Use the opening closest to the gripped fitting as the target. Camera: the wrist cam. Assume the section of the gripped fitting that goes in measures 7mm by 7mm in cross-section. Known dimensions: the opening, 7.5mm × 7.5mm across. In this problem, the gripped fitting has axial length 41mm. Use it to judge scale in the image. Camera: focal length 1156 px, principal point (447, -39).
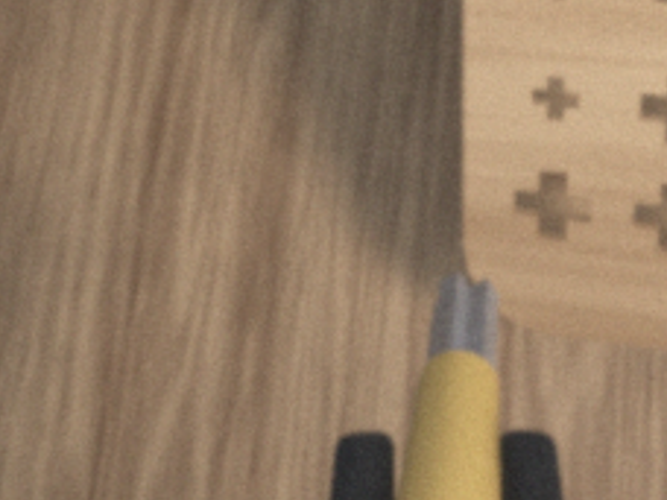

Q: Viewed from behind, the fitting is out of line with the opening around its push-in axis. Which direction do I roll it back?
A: Clockwise
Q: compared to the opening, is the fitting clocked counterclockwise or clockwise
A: counterclockwise
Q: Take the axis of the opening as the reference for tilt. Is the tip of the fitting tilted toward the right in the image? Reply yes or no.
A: no
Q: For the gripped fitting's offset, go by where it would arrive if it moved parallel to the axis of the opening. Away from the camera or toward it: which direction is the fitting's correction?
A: Away from the camera.
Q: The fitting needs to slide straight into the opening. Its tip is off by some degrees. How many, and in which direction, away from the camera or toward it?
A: 6.8 degrees, away from the camera.
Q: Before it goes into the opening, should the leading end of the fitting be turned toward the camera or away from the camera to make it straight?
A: toward
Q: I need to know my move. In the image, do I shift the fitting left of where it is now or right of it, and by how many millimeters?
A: Right of it, 3.7 mm
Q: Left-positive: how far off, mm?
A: 3.7 mm
